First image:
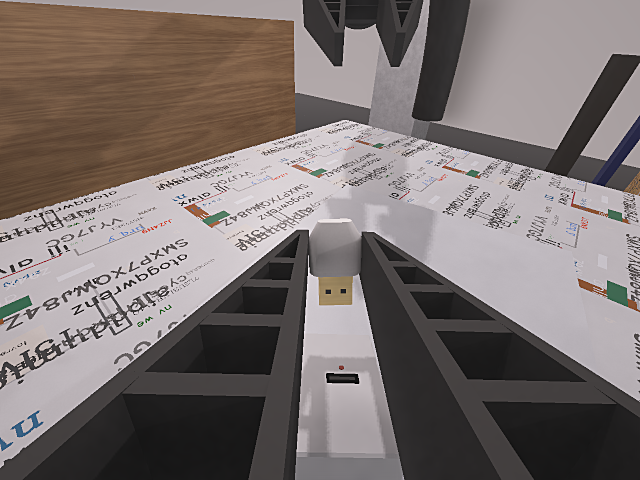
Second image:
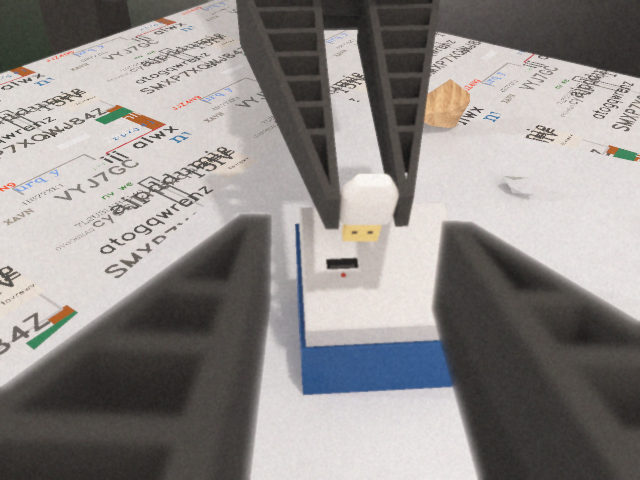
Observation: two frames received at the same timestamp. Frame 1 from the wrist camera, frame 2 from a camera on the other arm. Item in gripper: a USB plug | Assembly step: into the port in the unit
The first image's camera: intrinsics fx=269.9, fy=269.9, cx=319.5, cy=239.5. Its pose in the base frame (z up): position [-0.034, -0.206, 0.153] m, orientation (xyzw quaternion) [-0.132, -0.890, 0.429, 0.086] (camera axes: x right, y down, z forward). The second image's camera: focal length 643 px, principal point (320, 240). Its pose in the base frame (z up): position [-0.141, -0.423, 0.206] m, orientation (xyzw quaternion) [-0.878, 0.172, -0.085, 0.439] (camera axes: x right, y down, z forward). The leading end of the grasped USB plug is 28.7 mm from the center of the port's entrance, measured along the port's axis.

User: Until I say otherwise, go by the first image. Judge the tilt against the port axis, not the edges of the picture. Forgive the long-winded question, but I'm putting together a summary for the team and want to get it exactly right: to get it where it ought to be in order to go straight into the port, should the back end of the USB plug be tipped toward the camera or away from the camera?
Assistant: Away
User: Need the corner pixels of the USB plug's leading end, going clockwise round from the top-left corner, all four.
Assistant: (318, 299), (351, 298), (352, 305), (319, 306)
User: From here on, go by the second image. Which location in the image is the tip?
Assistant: (359, 236)
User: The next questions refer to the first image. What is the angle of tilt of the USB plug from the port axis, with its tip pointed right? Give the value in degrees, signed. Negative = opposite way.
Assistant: 3
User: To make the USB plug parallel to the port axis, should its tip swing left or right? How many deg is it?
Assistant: 3 degrees left
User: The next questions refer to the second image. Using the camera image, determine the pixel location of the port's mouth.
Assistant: (342, 263)
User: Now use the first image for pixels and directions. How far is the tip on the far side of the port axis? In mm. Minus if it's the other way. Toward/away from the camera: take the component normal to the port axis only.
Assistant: 5.5
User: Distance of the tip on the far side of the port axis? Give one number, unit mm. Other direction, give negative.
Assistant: 5.5
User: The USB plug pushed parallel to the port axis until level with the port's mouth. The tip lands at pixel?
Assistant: (331, 366)
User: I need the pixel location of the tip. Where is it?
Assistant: (335, 302)
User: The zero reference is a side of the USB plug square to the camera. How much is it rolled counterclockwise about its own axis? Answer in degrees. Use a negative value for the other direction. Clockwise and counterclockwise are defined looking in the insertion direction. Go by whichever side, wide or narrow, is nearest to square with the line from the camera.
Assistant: 3
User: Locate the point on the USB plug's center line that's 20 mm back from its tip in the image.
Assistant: (334, 251)
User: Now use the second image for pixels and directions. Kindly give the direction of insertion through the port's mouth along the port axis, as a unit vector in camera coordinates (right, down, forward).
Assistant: [-0.02, 0.53, 0.85]
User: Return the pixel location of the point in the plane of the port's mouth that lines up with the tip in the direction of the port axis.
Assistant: (353, 276)
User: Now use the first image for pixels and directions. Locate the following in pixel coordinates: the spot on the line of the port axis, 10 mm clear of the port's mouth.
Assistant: (344, 356)
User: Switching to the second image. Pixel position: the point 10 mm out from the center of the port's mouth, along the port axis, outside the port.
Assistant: (343, 250)
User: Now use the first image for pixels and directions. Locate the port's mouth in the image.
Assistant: (342, 378)
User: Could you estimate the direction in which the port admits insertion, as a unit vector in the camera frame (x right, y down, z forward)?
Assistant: [-0.04, 0.95, 0.29]
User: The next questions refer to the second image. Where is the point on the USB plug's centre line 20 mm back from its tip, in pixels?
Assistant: (367, 201)
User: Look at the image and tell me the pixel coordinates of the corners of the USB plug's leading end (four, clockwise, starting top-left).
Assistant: (341, 231), (375, 231), (377, 241), (342, 242)
